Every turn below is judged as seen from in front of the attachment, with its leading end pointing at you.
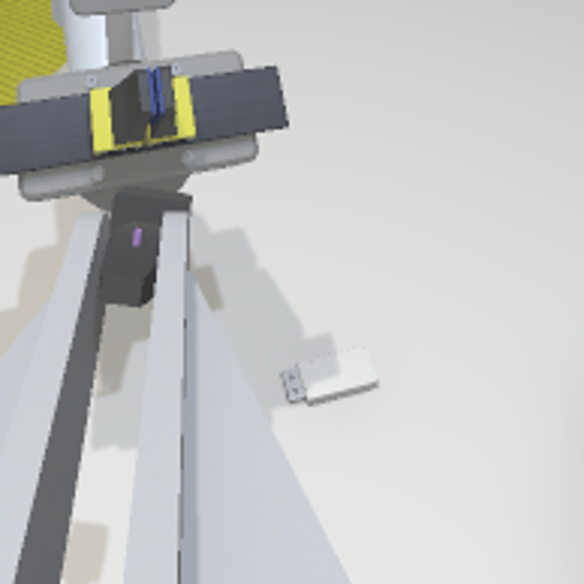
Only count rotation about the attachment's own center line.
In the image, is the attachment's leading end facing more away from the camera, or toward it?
away
